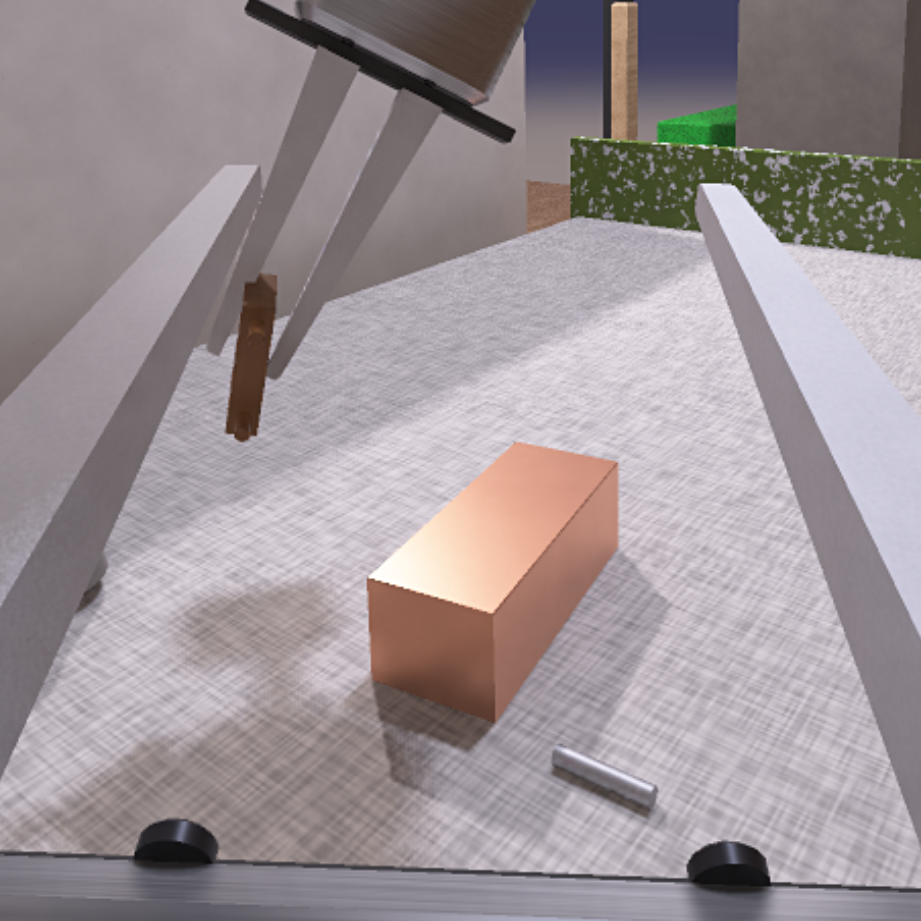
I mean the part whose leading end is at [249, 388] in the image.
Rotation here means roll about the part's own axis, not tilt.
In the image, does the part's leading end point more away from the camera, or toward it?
Toward
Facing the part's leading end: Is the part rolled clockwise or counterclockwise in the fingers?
Counterclockwise
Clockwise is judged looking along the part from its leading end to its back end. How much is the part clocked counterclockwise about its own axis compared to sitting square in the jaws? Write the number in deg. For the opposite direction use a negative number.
17
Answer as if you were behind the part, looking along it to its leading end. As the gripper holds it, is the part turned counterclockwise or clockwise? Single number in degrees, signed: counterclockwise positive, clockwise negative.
-17
